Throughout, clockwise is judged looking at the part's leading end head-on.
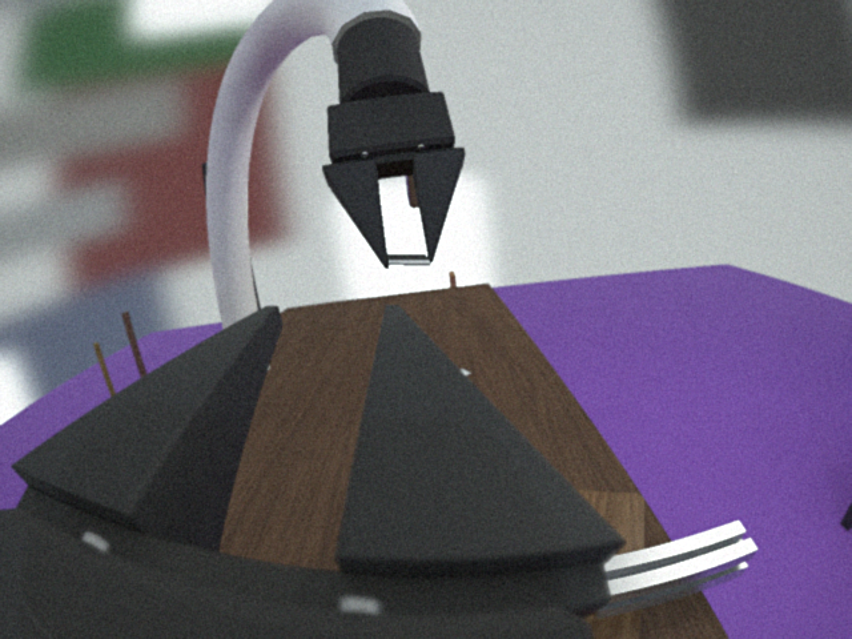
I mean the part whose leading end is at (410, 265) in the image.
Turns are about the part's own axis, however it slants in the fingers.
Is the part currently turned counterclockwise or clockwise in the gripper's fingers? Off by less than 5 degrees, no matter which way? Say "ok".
clockwise

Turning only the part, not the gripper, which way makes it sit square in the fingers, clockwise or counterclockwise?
counterclockwise
